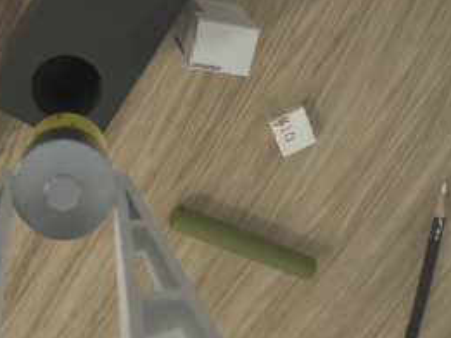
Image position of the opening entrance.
[66, 88]

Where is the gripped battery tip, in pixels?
[66, 152]

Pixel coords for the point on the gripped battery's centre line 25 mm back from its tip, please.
[65, 169]

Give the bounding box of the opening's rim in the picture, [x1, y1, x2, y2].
[30, 55, 102, 121]

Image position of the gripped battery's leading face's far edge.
[65, 190]

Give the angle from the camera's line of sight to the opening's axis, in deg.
22

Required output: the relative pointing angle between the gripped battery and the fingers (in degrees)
20

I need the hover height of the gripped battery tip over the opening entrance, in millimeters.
35.2

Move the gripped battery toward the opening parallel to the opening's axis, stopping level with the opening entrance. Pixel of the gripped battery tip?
[67, 108]

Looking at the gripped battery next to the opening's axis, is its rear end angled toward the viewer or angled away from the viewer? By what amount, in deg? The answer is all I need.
17 degrees toward

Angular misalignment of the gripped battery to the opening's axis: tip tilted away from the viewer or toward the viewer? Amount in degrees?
17 degrees away

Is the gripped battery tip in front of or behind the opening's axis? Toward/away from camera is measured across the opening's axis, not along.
Behind

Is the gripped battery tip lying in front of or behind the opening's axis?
Behind

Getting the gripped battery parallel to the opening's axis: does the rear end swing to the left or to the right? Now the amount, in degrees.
1 degree right

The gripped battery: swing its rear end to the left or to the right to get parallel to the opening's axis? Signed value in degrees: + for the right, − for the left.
1
